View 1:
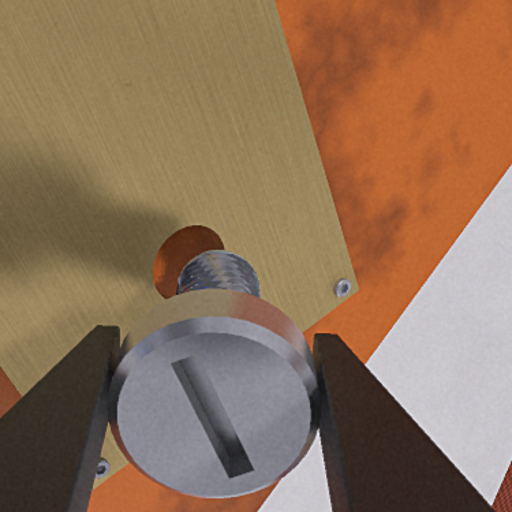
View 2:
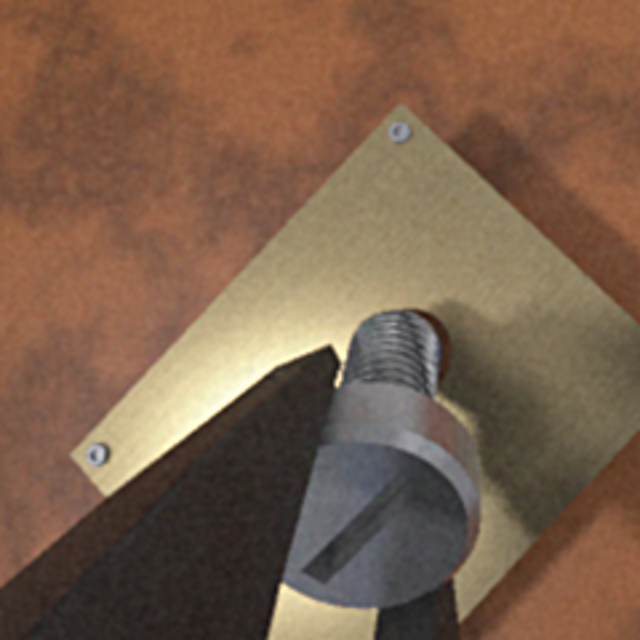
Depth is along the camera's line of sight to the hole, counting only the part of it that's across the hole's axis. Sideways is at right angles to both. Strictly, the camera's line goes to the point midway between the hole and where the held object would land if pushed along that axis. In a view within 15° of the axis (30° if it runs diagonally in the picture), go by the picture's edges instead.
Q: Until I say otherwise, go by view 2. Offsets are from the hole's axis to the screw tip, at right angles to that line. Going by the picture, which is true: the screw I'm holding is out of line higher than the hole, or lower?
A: higher

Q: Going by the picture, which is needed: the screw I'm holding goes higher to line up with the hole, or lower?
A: lower

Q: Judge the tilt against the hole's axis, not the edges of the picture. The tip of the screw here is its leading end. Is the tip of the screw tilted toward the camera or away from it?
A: away

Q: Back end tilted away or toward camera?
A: toward

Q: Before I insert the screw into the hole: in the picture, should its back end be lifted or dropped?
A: Lifted

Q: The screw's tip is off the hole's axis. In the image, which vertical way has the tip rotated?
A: Up

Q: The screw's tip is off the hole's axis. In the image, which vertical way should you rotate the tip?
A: Down

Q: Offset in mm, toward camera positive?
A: 0.6 mm

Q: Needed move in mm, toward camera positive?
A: -0.6 mm

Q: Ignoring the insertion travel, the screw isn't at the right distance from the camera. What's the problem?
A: It's too close to the camera.
